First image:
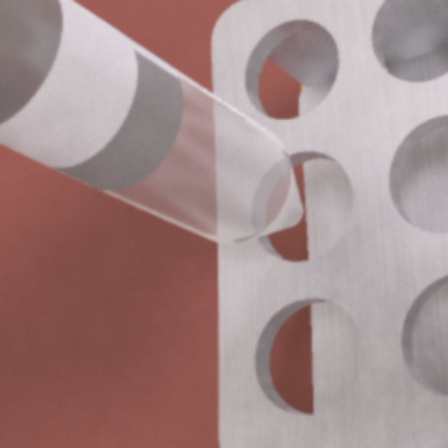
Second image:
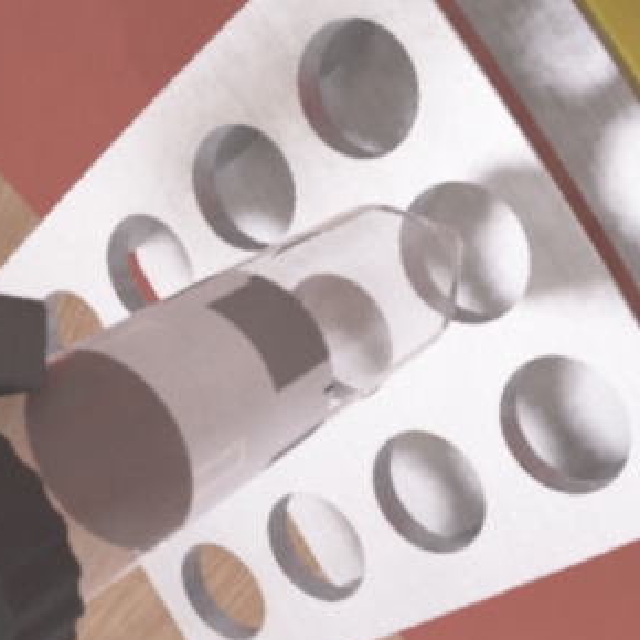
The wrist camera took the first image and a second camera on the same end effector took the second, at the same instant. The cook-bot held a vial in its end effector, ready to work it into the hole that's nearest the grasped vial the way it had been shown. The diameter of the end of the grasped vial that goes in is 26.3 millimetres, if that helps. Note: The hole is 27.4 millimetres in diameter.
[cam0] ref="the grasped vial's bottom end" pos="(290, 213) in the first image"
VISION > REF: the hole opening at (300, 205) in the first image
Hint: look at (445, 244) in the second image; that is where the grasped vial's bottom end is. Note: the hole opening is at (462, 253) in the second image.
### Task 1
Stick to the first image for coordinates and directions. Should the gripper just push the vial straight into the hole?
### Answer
Not yet. Tilt the vial's rear end 4.3° toward the camera, pivoting on its tip. Move the vial 2.6 mm up in the image and 0.8 mm away from the camera. Then guide it straight in.
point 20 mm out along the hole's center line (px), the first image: (262, 186)
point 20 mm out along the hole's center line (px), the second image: (404, 280)
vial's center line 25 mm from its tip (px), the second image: (380, 283)
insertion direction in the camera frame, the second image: [0.66, -0.41, 0.62]
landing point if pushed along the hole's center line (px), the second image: (457, 239)
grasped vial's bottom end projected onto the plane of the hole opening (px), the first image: (298, 216)
